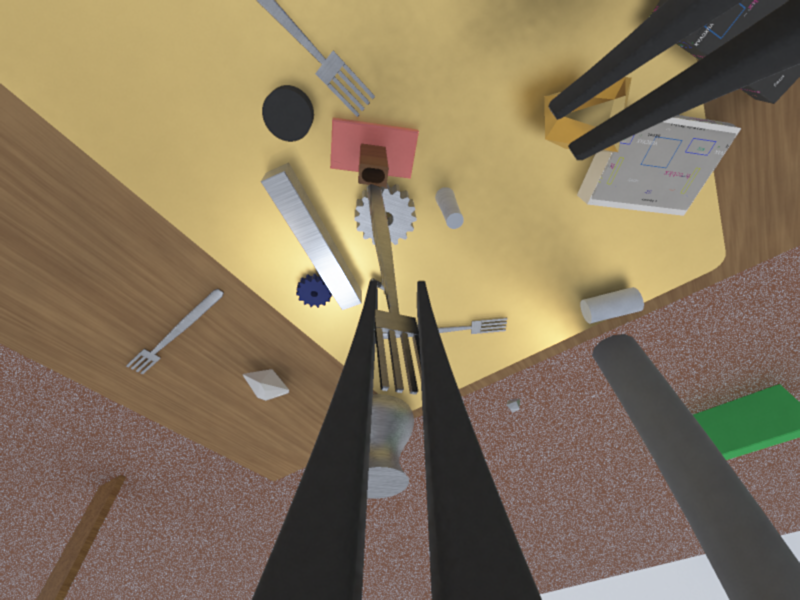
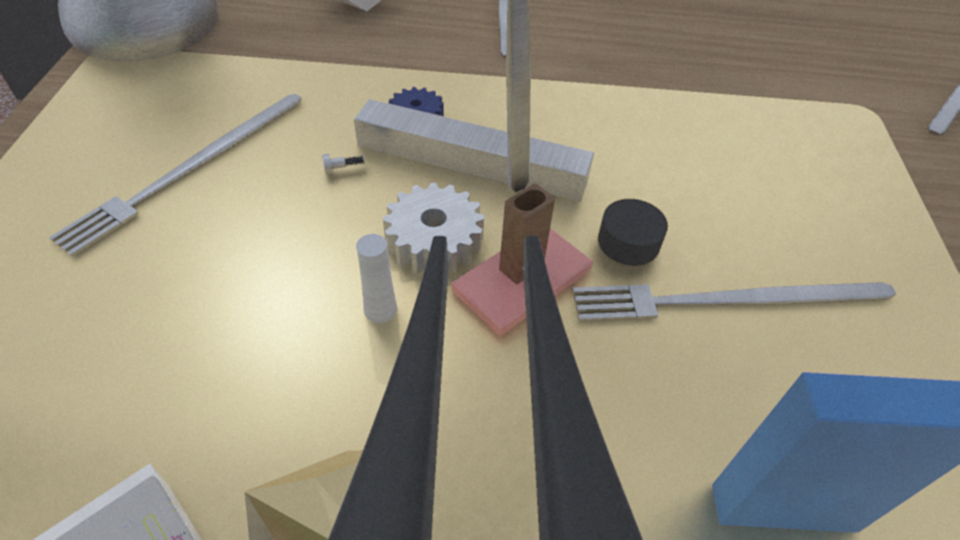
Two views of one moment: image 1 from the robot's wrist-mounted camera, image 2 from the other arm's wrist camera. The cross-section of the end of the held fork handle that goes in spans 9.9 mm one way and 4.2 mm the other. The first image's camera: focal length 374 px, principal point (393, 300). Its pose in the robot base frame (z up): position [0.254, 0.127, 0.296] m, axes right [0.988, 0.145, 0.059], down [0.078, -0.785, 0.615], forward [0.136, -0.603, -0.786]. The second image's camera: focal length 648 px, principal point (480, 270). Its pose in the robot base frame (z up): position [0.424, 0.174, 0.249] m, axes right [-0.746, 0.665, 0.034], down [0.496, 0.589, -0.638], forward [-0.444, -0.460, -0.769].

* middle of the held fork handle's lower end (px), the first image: (373, 186)
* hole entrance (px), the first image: (373, 175)
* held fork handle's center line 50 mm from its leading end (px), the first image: (380, 225)
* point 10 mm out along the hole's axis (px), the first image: (373, 181)
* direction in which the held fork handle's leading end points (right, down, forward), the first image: [-0.11, -0.66, 0.74]
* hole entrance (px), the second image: (530, 200)
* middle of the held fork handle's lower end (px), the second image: (519, 188)
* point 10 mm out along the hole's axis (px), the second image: (532, 182)
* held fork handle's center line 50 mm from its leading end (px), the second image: (518, 90)
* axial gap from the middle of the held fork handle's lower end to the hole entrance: 2.6 mm
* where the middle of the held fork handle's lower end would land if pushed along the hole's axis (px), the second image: (518, 193)
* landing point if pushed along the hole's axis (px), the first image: (373, 185)

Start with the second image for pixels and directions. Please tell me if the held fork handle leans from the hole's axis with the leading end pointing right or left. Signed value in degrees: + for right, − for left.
5

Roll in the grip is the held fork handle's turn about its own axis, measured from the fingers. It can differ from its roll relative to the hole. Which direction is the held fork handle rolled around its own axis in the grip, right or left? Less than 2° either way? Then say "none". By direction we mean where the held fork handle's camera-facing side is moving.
left

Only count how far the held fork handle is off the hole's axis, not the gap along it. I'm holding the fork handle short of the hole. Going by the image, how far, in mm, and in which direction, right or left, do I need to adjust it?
5.3 mm, right

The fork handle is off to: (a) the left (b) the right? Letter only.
a

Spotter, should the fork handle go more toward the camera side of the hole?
Yes

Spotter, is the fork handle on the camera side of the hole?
No

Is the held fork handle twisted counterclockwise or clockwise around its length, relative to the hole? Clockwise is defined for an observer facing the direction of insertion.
clockwise

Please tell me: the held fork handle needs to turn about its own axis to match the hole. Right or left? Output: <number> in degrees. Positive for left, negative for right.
-13

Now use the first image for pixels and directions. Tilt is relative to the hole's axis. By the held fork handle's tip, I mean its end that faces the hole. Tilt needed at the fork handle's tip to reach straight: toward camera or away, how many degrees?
Away, 4°

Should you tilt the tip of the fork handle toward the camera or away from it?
away
